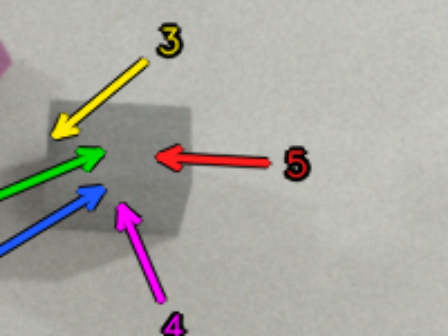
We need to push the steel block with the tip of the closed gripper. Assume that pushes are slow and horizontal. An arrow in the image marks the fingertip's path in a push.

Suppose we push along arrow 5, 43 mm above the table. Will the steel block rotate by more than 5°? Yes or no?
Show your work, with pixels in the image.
The push goes from (266, 163) to (160, 157).
In the image, it goes mostly left.
The center of mass is at (115, 169). Projected to the push's height, it's at (117, 155).
The push's line passes through the center of mass.
Pushing left, through the center of mass, slides it with almost no turn.
Answer: No
